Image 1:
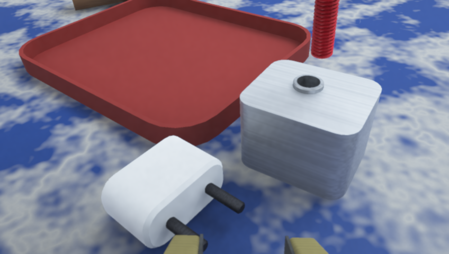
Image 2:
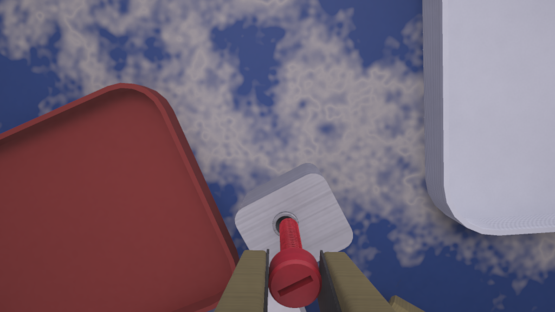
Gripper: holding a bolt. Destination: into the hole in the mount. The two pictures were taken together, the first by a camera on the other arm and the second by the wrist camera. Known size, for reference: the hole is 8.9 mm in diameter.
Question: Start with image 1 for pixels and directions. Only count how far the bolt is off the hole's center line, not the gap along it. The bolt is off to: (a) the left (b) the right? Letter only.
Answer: b

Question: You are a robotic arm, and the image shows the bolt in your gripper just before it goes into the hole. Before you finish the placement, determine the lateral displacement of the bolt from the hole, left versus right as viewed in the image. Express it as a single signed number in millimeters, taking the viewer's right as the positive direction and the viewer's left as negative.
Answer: +3.4 mm

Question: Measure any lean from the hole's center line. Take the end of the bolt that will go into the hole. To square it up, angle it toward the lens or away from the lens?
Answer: Toward the lens

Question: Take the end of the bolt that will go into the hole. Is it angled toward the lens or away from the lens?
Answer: Away from the lens

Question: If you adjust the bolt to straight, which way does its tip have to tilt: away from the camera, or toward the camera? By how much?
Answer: Toward the camera, 4 degrees

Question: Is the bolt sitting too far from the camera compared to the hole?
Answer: Yes

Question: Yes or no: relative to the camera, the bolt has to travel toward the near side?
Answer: Yes
